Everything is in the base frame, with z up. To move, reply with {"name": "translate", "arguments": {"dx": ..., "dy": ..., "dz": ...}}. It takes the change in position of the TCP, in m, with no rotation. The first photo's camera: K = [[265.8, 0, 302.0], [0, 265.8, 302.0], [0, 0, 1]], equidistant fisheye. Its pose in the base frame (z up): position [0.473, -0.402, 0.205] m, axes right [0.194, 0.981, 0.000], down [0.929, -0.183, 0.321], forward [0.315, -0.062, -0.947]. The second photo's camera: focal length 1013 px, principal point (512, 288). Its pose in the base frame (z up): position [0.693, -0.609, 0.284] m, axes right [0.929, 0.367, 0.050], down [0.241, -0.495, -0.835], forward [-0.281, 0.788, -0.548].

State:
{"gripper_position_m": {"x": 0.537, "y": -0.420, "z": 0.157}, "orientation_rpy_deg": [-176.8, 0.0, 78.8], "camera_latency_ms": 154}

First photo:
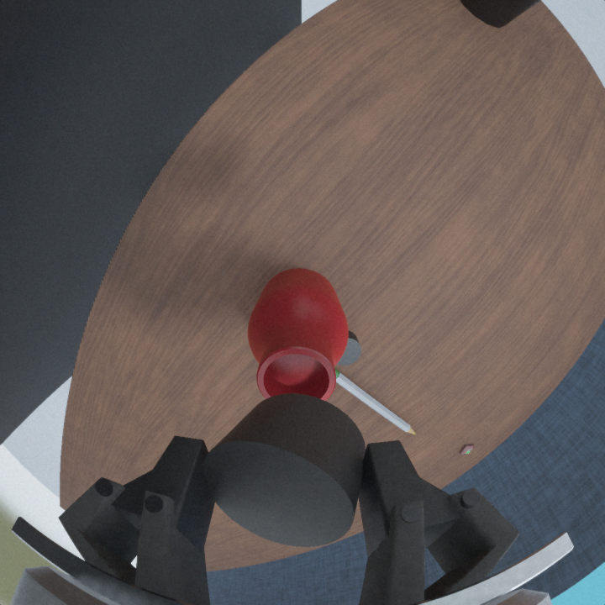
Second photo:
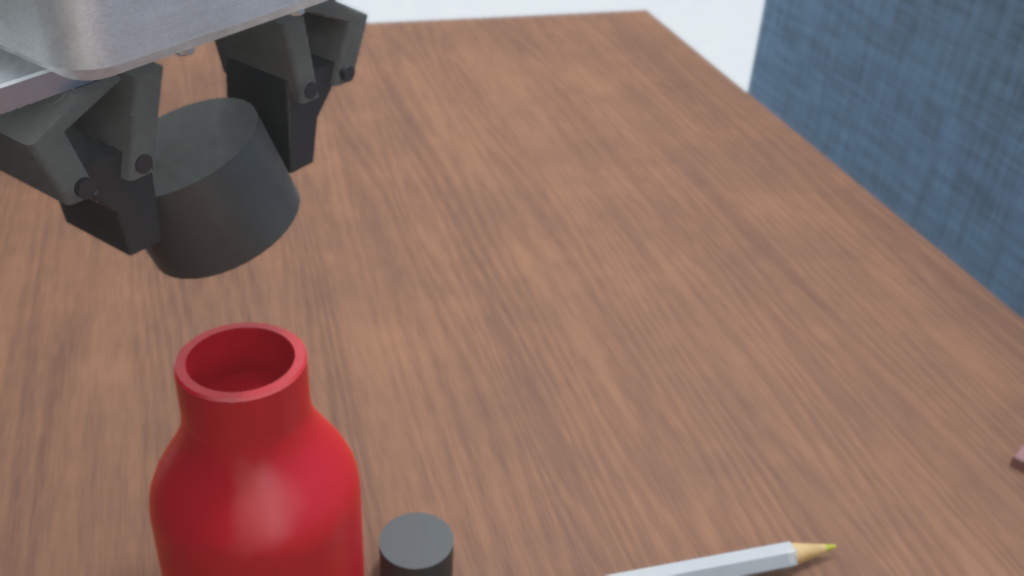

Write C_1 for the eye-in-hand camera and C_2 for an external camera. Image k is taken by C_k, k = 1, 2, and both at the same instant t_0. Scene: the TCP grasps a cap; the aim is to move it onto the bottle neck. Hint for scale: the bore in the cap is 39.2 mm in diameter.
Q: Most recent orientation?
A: [-176.8, 0.0, 78.8]
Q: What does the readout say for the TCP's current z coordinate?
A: 0.157 m
